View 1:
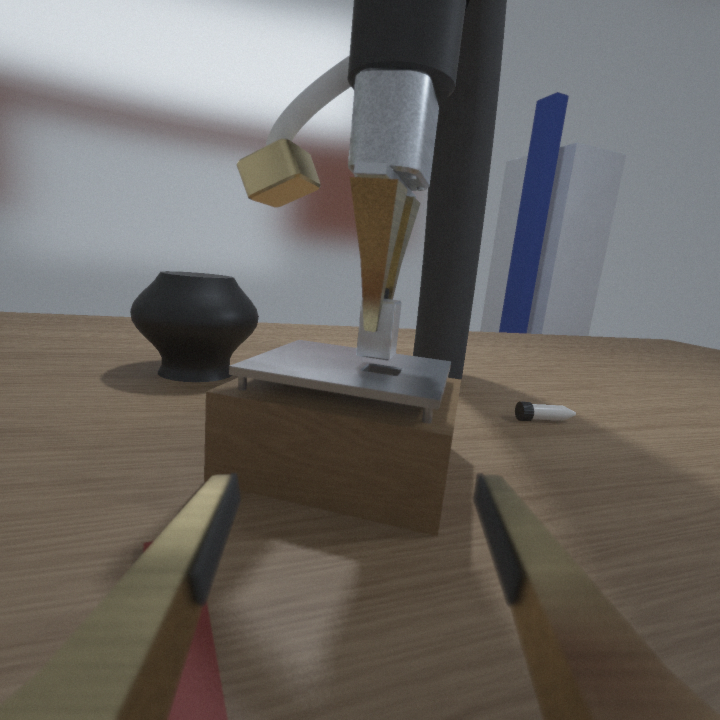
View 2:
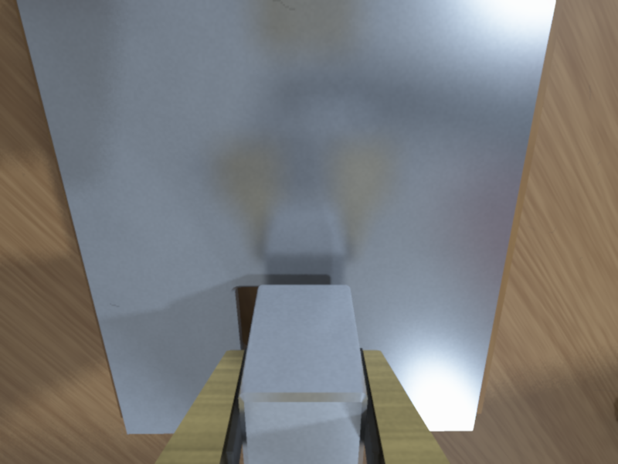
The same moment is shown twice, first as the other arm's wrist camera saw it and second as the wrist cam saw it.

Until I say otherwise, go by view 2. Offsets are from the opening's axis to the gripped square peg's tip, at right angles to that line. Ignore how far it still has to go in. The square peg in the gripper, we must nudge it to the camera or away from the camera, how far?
Away from the camera, 6.5 mm.
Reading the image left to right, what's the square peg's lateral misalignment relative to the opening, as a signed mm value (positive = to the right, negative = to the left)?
+6.3 mm
